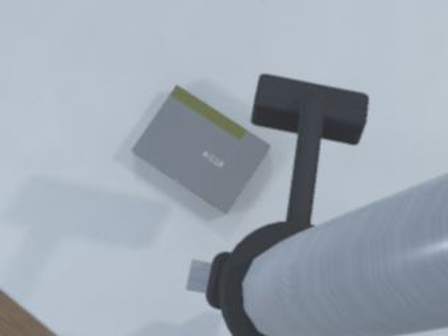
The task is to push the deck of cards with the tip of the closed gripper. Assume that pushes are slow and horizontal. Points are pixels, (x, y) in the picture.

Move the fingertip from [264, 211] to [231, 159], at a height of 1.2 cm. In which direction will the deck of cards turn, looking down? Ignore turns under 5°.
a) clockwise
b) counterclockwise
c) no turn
b
